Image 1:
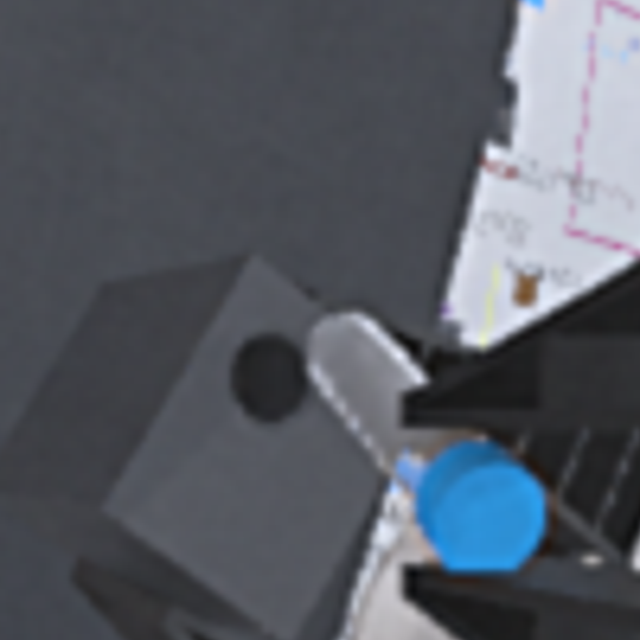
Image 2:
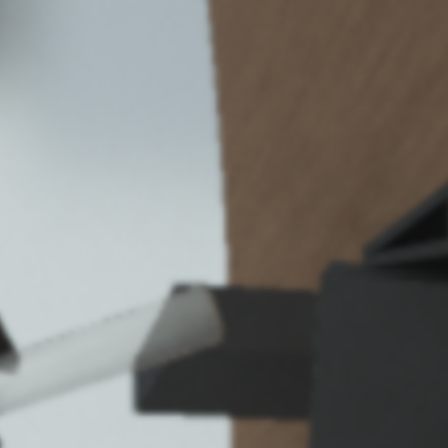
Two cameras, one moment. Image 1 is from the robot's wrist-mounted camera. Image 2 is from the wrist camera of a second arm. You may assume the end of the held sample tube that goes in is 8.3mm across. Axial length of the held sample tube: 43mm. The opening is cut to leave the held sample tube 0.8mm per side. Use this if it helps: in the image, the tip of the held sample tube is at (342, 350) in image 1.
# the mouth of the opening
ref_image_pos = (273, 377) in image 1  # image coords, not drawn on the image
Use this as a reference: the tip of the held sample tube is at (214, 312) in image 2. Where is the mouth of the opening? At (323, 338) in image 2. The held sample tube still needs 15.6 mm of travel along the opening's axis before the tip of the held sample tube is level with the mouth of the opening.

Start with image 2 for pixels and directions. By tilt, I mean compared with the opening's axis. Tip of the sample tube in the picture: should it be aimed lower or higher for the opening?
lower

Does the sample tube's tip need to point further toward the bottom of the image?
Yes

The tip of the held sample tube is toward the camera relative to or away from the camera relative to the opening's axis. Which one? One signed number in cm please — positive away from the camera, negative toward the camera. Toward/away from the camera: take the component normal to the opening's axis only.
0.08

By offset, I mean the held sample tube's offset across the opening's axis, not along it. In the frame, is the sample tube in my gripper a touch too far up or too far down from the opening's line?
up

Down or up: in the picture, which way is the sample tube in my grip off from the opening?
up
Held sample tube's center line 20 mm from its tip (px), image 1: (403, 420)
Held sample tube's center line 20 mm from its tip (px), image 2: (84, 357)
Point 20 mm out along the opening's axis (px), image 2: (181, 326)
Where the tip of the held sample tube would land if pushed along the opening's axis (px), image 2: (324, 320)
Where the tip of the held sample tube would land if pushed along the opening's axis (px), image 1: (276, 354)

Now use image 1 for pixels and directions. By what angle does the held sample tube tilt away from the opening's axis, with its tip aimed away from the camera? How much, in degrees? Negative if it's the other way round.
12

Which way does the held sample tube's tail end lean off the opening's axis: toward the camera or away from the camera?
Toward

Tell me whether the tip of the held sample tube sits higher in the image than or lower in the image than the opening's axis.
Higher
